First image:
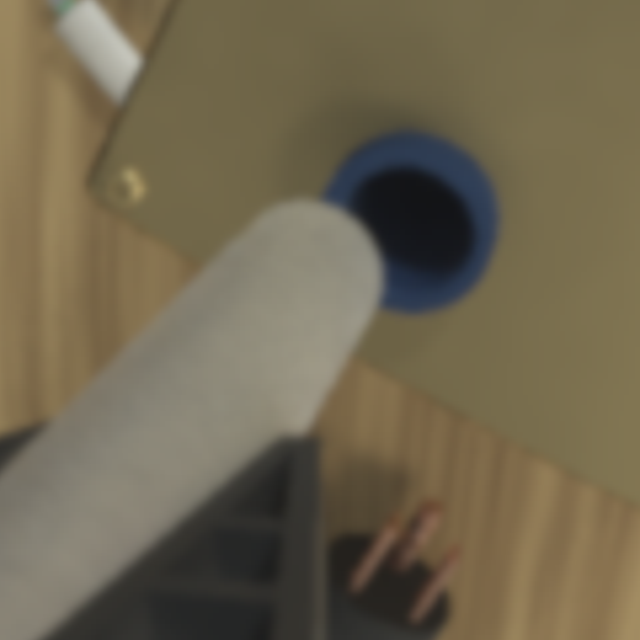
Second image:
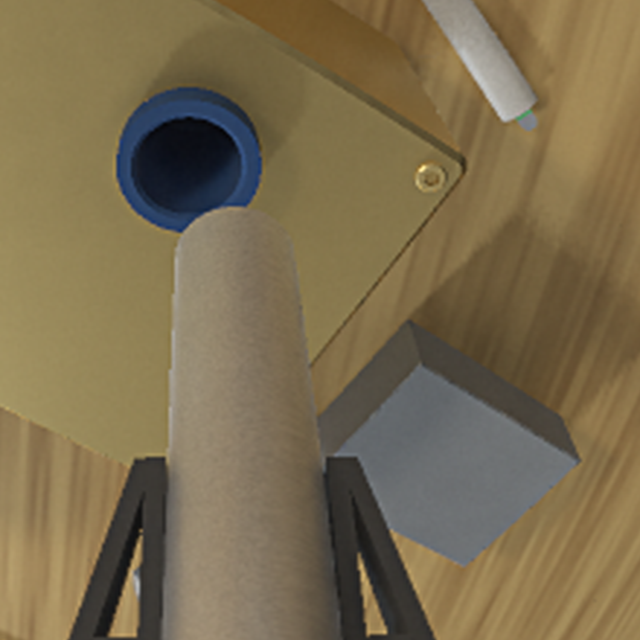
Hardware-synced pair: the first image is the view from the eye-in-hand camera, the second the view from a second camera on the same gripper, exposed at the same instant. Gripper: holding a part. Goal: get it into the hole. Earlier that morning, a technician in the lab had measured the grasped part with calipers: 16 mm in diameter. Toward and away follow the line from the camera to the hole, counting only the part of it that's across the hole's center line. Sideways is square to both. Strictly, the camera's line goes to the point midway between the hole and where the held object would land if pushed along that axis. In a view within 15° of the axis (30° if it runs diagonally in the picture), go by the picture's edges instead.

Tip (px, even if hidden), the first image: [310, 271]
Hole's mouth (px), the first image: [404, 231]
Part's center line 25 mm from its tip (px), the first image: [243, 358]
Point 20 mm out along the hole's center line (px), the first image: [373, 299]
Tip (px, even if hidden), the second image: [234, 254]
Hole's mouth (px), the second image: [188, 168]
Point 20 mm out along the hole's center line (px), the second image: [186, 228]
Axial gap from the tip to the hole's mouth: 20.9 mm
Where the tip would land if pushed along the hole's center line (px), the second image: [231, 189]
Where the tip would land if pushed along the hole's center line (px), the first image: [351, 203]
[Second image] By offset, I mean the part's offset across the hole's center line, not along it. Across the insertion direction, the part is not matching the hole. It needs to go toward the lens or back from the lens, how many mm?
Toward the lens, 3.6 mm.
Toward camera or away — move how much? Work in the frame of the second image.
3.6 mm toward the camera.
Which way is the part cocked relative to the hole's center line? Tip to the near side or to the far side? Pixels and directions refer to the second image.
Near side
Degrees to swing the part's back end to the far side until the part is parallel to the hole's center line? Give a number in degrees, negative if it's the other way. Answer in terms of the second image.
-4.7
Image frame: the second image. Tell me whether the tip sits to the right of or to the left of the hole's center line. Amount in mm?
Right, 6.4 mm
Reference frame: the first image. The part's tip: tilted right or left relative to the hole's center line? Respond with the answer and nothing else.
Right
